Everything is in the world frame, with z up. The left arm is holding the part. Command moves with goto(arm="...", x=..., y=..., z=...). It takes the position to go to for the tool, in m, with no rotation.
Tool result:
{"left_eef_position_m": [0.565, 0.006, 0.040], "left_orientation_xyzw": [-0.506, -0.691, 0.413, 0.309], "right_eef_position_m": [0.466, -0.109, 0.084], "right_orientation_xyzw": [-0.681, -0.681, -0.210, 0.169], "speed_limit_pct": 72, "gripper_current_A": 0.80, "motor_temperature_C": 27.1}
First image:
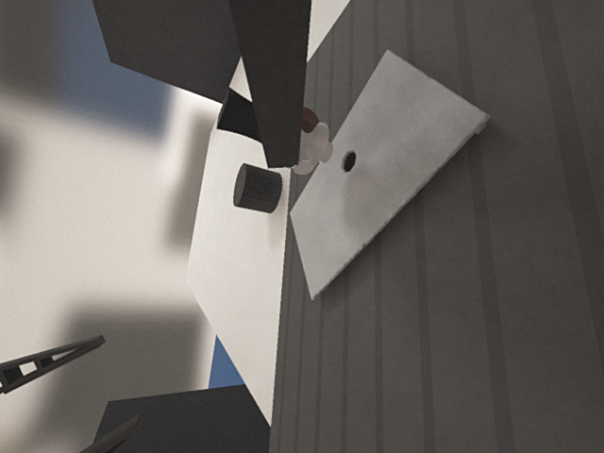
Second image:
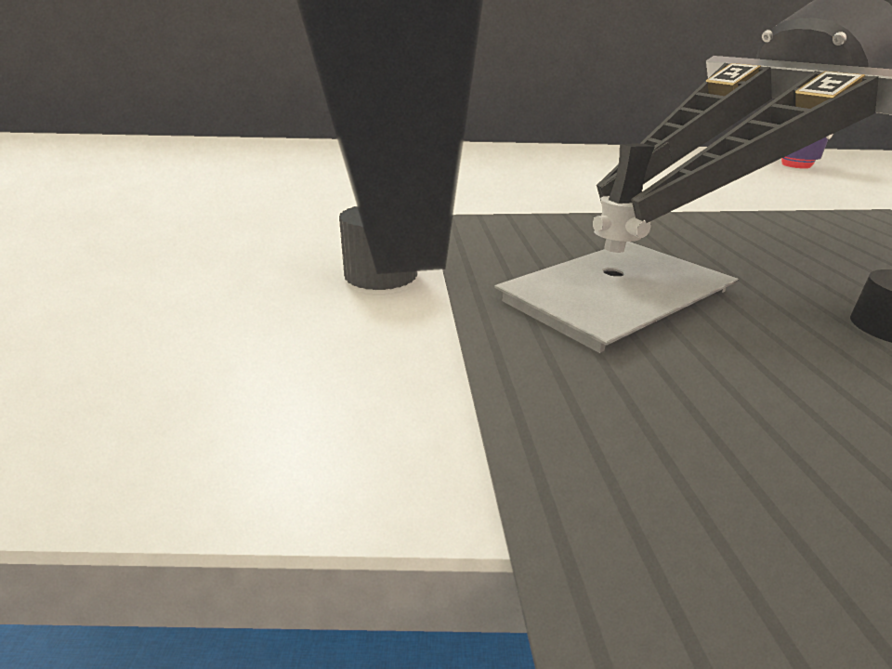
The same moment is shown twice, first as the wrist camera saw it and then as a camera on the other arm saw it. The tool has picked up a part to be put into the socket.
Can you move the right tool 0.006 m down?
goto(arm="right", x=0.466, y=-0.109, z=0.078)
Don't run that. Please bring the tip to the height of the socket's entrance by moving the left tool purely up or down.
goto(arm="left", x=0.565, y=0.006, z=0.029)
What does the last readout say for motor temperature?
27.1 C
